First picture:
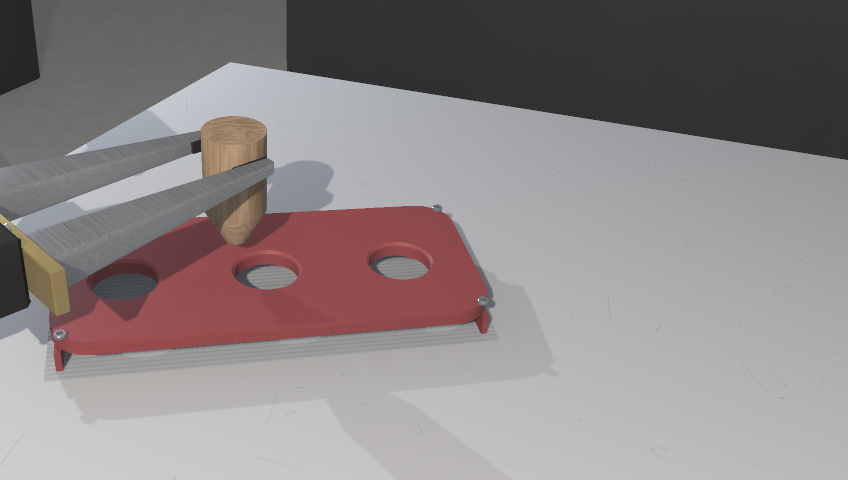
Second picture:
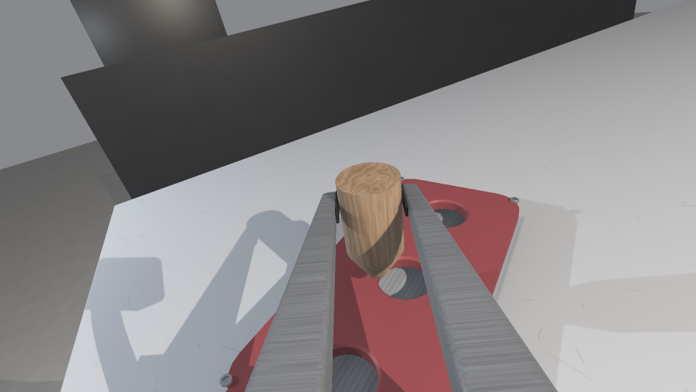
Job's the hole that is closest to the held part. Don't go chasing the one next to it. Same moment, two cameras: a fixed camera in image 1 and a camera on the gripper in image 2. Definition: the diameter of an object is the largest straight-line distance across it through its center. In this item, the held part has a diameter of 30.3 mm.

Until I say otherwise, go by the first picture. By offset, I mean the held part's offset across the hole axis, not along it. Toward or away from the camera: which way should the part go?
Toward the camera
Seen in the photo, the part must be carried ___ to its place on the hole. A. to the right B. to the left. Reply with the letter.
A
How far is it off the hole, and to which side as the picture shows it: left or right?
14.9 mm to the left
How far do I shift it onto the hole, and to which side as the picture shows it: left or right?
14.9 mm to the right
